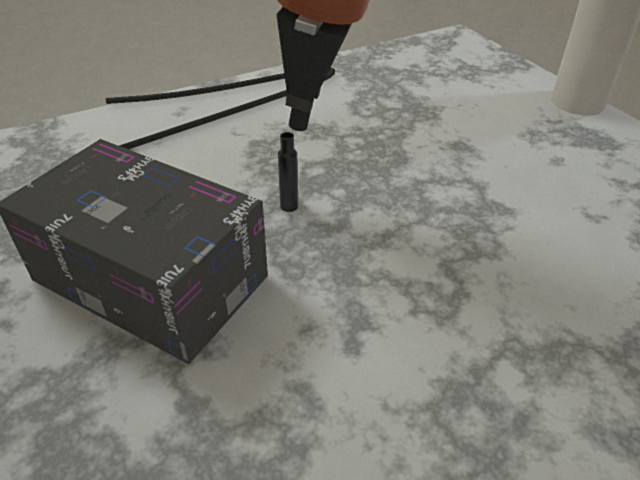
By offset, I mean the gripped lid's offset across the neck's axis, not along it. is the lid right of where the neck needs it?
yes

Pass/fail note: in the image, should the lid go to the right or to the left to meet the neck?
To the left

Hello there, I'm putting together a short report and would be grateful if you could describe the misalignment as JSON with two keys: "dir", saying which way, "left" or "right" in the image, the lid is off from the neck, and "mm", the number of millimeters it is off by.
{"dir": "right", "mm": 8.6}

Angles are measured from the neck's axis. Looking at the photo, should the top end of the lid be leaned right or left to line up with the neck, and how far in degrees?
Left, 11°

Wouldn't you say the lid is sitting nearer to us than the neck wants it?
No

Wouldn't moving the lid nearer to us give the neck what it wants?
Yes

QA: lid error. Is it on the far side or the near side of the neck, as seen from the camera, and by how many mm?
Far side, 11.2 mm
